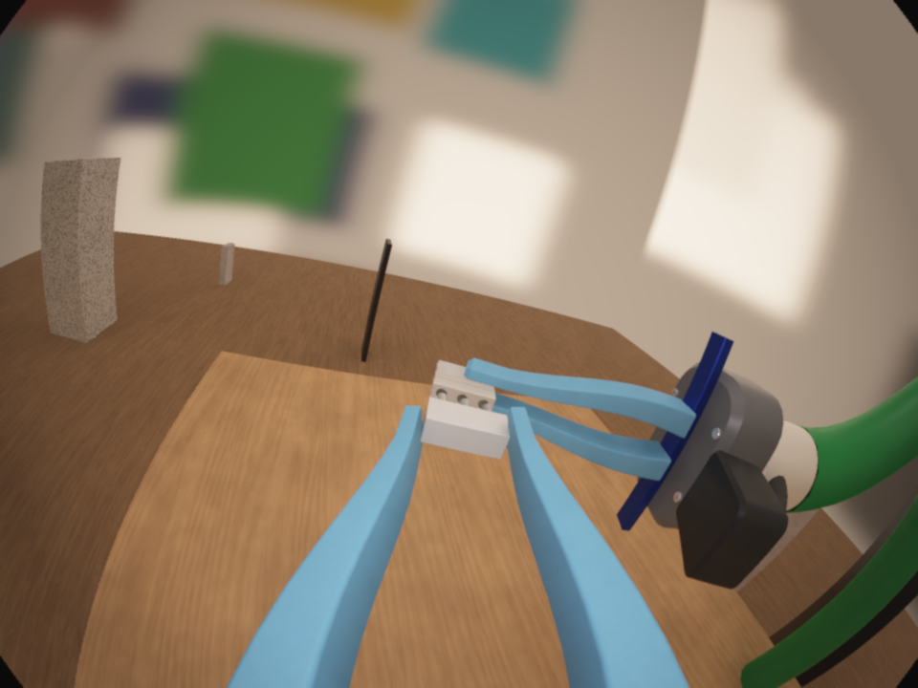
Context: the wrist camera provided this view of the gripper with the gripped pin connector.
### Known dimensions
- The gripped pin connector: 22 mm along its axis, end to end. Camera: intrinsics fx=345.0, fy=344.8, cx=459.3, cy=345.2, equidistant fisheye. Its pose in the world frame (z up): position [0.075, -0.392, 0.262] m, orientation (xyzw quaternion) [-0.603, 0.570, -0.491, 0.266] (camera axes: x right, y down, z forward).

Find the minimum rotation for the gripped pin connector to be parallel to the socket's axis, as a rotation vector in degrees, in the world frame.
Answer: [0, 2, -2]
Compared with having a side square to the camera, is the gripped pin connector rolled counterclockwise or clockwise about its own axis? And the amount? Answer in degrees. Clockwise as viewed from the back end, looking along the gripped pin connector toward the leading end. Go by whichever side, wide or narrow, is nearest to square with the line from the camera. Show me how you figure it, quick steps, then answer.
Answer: Across its leading end, its midline runs from (437, 395) to (490, 408)
Square to the camera, that would run from (437, 402) to (492, 401)
So it's rolled about 17° clockwise
Final answer: clockwise, 17°
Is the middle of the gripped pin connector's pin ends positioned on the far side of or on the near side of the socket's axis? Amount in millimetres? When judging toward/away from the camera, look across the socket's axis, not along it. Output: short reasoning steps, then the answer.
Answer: Leading end at (464, 402), socket at (462, 399)
Gap along the axis ≈ 7.3 mm
Pushed straight in, it lands at (464, 393)
Its miss has a component of 6.8 px to the near side
Scale that way ≈ 2.46 px/mm
Offset = 6.8 / 2.46 = 2.8 mm
Final answer: near side, 2.8 mm
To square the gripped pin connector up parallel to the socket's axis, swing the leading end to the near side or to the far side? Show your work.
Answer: If it were straight, the gripped pin connector would be seen about 27° from end-on
It's seen about 29° from end-on
Its back end leans 29 - 27 = 2° to the far side, so its leading end points to the near side
Final answer: far side
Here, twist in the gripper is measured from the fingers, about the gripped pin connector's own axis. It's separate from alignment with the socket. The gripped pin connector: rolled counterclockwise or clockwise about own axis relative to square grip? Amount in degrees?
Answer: clockwise, 15°
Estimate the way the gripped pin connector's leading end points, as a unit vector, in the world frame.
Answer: [0.99, -0.16, -0.05]
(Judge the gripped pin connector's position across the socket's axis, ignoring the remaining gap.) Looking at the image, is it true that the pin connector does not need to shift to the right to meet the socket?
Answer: Yes
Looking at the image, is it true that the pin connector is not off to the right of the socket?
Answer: No
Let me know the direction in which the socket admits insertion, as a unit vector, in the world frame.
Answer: [0.98, -0.19, -0.09]
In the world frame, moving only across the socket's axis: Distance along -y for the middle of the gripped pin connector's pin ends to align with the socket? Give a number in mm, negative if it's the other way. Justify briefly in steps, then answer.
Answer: Move right ≈ -0.9 mm, along [-0.16, -0.95, 0.27]
Move to the far side ≈ 2.7 mm, along [-0.14, -0.25, -0.96]
y: -0.9 × -0.95 + 2.7 × -0.25 = 0.2 mm
Final answer: -0.2
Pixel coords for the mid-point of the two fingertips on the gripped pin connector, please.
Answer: (465, 424)
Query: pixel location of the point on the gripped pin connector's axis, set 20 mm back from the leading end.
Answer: (465, 435)
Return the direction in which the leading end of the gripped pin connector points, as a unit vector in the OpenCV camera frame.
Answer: [0.01, -0.34, 0.94]
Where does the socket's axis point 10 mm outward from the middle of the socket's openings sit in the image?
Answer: (461, 412)
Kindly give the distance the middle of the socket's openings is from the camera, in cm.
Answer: 12.7 cm
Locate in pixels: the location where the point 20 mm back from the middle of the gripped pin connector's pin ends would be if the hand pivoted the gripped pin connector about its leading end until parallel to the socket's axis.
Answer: (464, 432)
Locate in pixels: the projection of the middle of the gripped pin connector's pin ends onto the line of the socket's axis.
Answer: (461, 409)
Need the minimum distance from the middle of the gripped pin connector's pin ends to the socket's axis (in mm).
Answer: 2.9 mm
